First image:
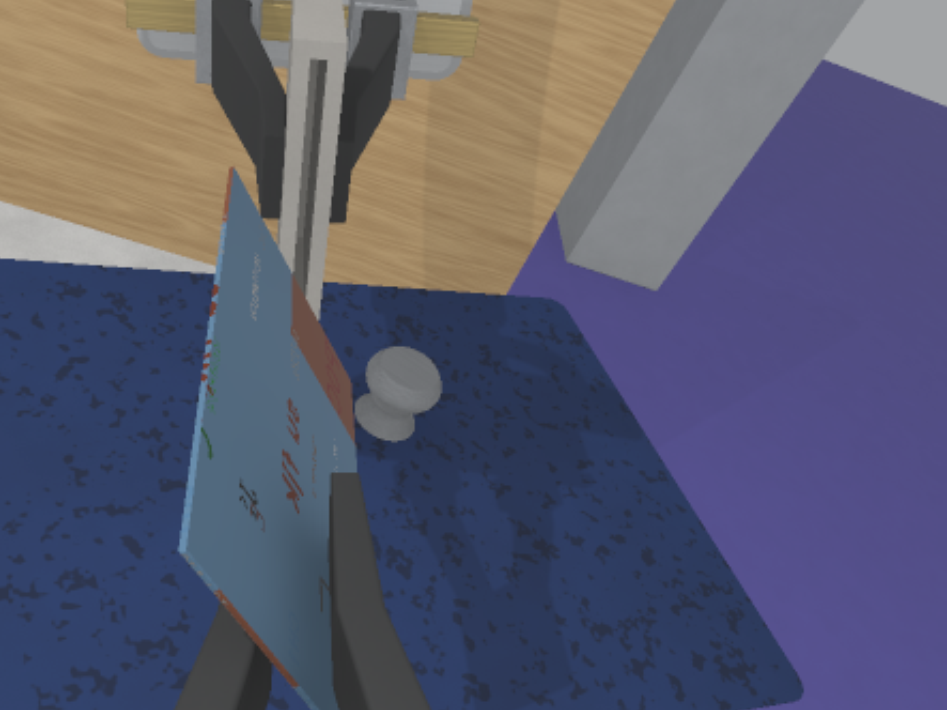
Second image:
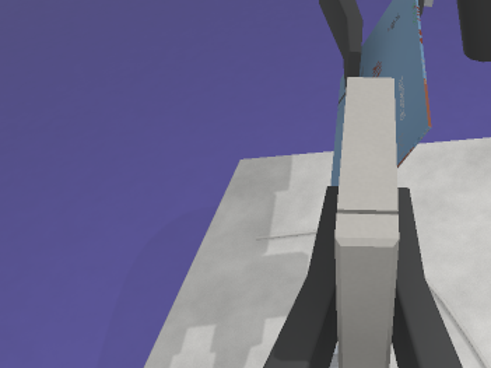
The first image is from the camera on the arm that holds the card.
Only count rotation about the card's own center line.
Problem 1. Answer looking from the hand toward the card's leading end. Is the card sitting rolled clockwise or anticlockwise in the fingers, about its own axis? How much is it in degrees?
anticlockwise, 24 deg
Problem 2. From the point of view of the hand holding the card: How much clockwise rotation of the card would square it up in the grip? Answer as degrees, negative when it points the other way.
24
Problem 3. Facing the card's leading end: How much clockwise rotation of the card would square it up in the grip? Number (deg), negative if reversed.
-24
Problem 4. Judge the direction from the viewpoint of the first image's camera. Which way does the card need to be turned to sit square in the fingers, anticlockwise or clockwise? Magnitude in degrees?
clockwise, 24 deg
